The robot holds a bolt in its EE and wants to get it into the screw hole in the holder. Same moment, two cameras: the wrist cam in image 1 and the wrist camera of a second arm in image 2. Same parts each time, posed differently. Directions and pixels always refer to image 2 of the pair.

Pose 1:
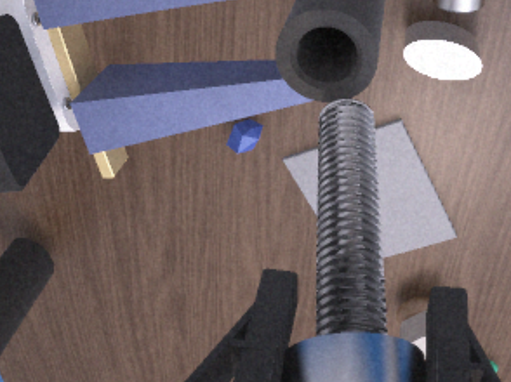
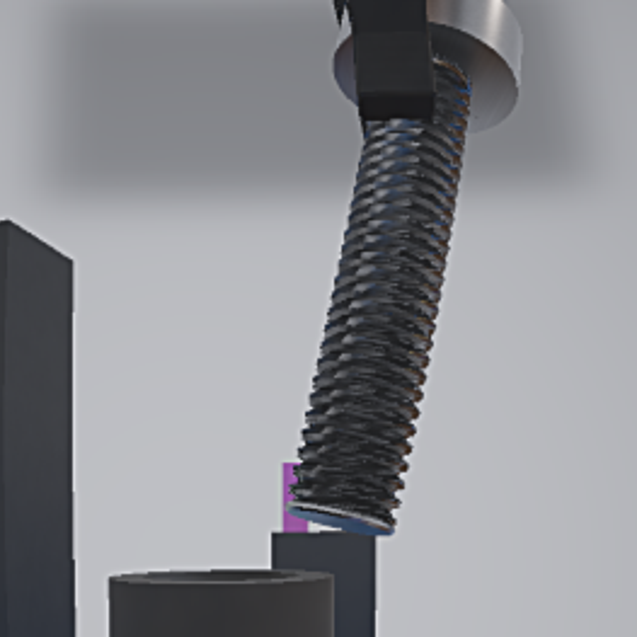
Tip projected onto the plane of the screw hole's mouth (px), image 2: (339, 572)

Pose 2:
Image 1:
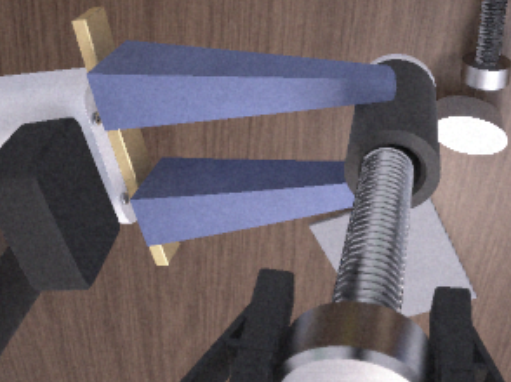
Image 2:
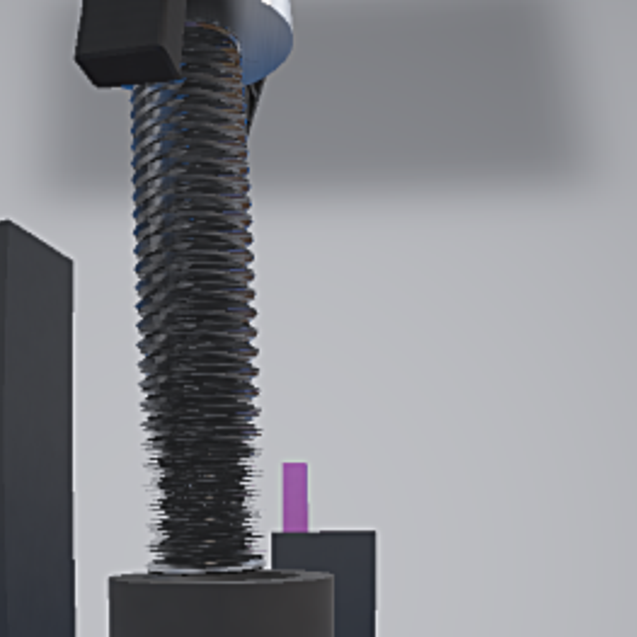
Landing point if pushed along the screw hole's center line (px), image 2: (206, 576)

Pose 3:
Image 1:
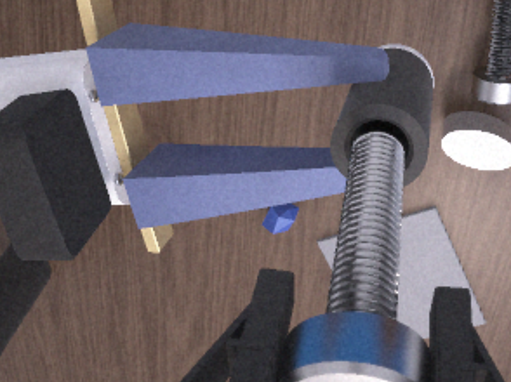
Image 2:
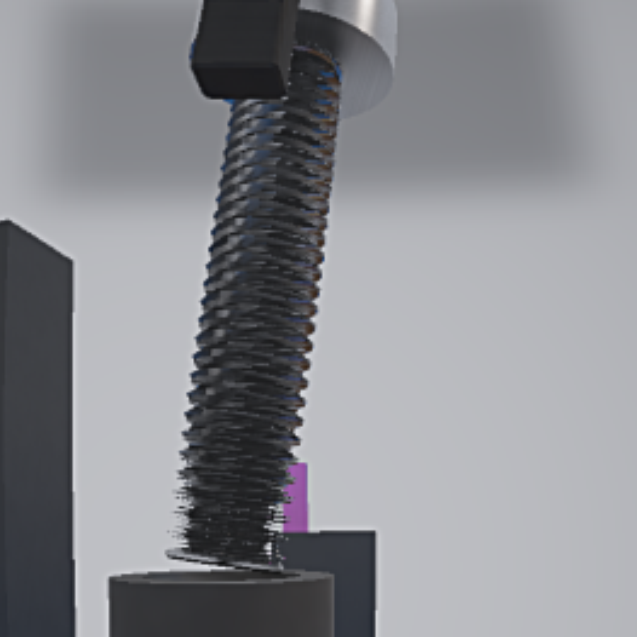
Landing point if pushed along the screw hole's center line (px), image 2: (223, 575)

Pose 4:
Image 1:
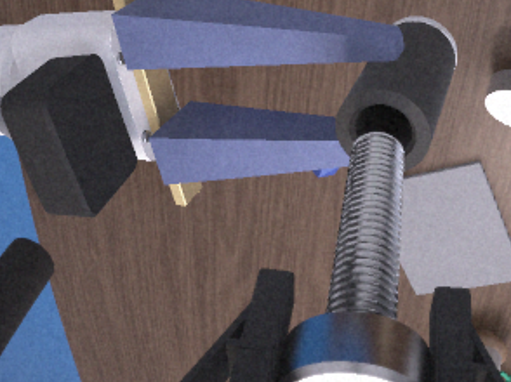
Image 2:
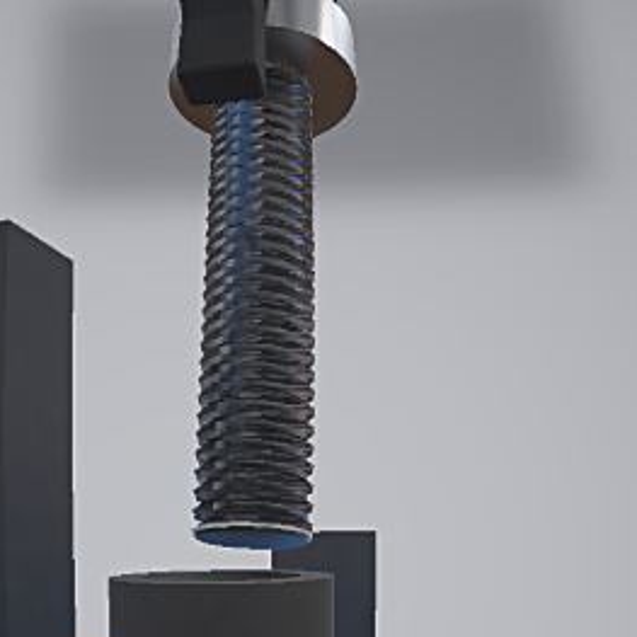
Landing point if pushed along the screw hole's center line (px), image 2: (252, 575)

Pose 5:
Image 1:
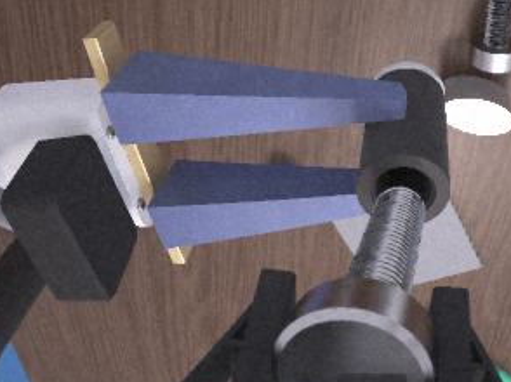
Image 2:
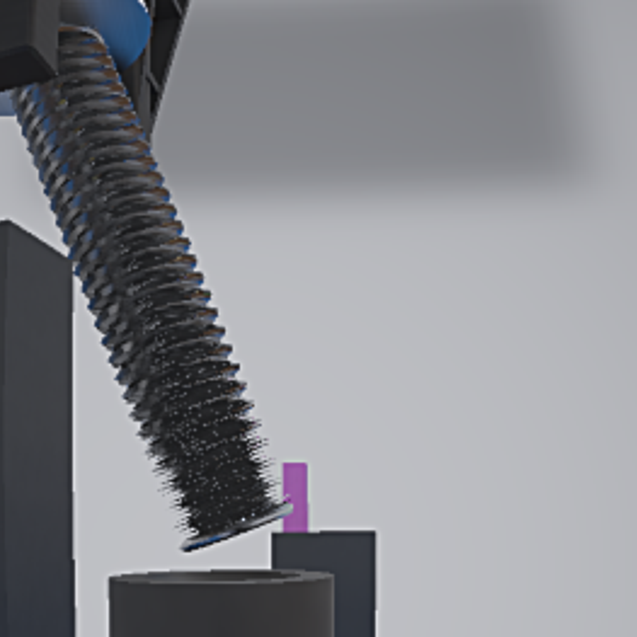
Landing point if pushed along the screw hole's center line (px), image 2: (238, 575)

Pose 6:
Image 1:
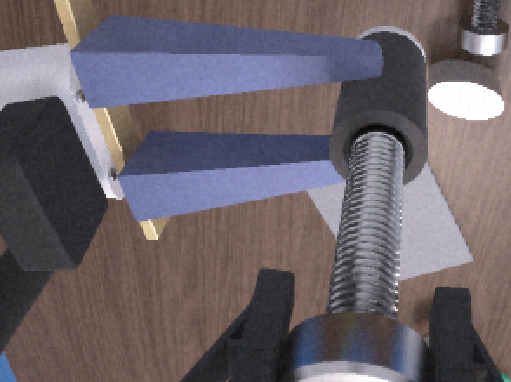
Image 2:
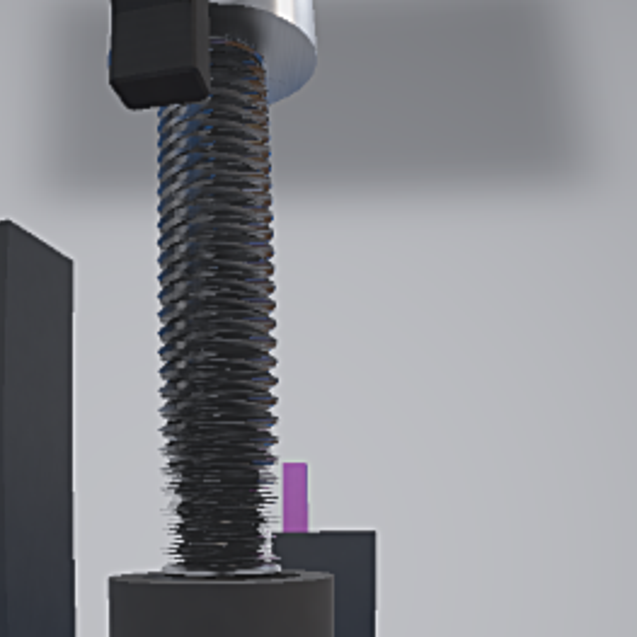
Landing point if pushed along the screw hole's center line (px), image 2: (221, 575)
